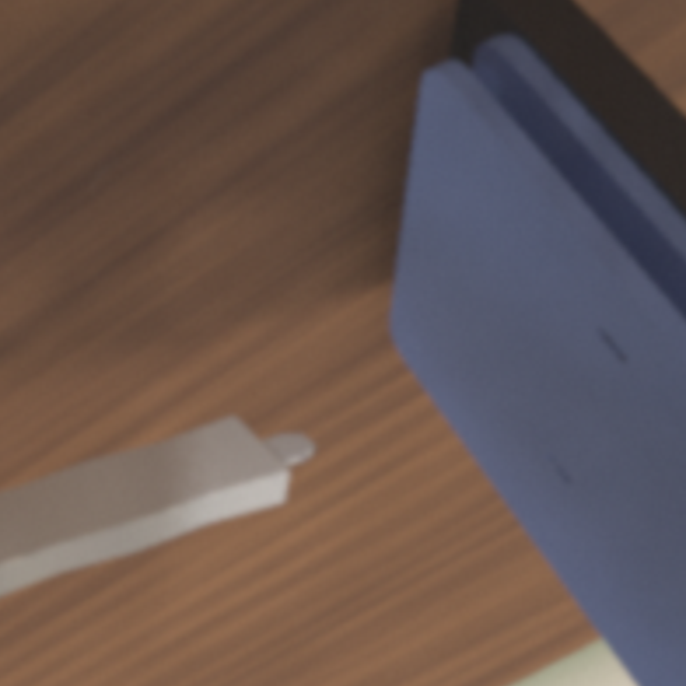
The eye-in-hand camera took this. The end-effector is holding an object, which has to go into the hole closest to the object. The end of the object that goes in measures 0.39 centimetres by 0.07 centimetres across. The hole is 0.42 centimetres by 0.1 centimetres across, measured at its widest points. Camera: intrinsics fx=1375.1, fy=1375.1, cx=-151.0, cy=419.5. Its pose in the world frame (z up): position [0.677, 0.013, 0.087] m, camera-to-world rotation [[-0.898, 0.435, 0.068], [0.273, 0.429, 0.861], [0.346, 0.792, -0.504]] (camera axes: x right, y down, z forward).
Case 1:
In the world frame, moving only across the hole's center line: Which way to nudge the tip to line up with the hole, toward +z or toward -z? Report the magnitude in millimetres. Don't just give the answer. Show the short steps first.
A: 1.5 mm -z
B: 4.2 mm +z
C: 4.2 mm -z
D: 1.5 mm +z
Move toward the bottom of the picture ≈ 4.0 mm, along [0.00, 0.35, 0.94]
Move further from the camera ≈ -1.4 mm, along [0.00, 0.94, -0.35]
z: 4.0 × 0.94 + -1.4 × -0.35 = 4.2 mm
Answer: B

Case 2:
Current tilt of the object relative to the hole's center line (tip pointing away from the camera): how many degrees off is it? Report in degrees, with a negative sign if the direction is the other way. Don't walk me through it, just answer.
20

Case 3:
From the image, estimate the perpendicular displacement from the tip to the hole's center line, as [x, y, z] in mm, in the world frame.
[0.0, 0.1, 4.2]

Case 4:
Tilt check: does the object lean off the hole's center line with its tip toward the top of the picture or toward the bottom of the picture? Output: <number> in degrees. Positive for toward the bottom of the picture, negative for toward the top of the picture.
6

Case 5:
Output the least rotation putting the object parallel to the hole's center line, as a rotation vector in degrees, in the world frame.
[0, 1, 21]

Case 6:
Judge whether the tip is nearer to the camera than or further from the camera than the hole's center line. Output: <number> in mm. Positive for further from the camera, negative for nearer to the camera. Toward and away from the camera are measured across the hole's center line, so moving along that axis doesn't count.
1.4

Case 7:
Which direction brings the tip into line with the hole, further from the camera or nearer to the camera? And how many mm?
1.4 mm nearer

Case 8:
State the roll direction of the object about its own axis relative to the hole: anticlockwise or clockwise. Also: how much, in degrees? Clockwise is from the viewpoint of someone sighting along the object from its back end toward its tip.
Can't tell exactly from this view: somewhere between 13 degrees clockwise and 27 degrees anticlockwise. A closer look or another angle would help.

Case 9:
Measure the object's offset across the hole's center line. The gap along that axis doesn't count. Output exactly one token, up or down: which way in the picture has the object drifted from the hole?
up

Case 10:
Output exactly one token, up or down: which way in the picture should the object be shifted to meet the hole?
down

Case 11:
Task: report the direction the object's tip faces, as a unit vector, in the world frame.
[-0.94, 0.35, -0.02]

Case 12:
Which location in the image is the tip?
(308, 441)

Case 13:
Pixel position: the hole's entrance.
(611, 344)

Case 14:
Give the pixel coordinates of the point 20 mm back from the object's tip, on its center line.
(131, 498)

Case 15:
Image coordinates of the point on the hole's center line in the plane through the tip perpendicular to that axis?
(330, 476)

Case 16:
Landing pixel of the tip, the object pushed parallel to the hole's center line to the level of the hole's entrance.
(585, 311)
